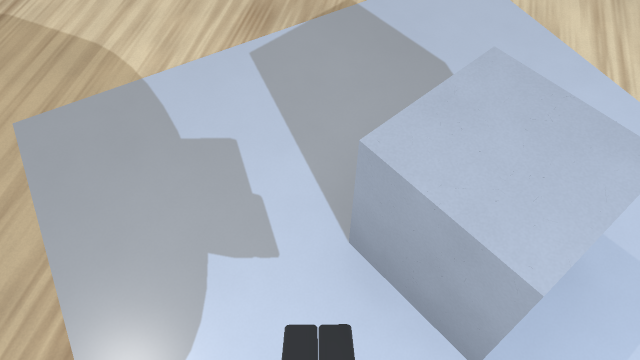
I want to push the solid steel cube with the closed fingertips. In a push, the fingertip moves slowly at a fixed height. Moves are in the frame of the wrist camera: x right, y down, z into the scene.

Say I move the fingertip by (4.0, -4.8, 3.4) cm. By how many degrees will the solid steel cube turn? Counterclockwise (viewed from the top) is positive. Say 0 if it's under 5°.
-31

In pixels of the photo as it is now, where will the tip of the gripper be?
(439, 166)

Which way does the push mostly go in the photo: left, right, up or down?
up

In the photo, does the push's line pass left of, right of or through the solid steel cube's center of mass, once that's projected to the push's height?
Left of it

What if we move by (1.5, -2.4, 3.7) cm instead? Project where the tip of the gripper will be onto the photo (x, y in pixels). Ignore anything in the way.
(363, 237)

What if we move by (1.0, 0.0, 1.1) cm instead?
(354, 333)

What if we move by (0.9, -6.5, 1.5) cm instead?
(350, 104)
